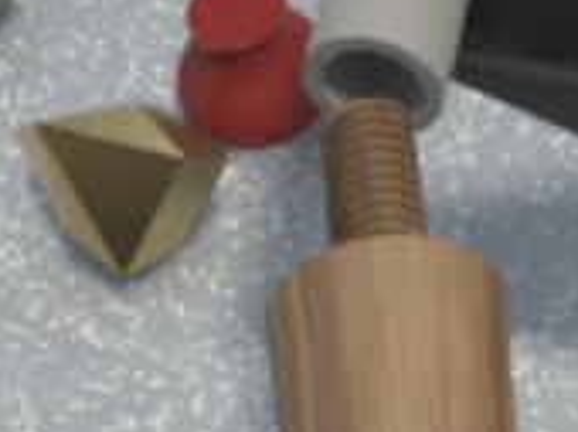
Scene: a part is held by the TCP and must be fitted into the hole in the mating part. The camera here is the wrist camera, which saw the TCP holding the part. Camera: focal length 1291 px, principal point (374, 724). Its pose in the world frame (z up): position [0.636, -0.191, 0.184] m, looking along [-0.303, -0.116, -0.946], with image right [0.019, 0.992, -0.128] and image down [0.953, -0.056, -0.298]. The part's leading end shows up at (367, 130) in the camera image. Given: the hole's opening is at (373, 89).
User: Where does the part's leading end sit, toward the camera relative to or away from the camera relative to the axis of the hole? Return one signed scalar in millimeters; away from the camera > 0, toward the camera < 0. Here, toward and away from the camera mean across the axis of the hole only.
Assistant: 1.8
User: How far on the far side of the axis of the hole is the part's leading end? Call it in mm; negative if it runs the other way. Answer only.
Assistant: 1.8
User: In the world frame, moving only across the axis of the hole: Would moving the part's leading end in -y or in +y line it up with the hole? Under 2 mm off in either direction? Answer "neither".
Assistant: neither
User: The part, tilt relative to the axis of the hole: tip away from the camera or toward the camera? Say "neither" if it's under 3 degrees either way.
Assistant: Away
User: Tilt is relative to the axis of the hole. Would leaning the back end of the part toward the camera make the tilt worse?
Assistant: Yes
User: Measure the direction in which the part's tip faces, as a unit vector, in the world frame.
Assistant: [-1.00, -0.06, 0.05]
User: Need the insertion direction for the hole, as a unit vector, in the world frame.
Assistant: [-0.97, 0.24, 0.09]
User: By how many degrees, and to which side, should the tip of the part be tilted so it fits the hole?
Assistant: 16.0° to the right
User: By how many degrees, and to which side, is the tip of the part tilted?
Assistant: 16.0° to the left
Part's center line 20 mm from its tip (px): (384, 302)
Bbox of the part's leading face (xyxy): [320, 96, 413, 163]
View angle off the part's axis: 50.2 degrees
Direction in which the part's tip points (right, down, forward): [-0.09, -0.96, 0.26]
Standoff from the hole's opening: 3.4 mm
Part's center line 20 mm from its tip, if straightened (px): (325, 308)
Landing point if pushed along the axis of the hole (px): (374, 101)
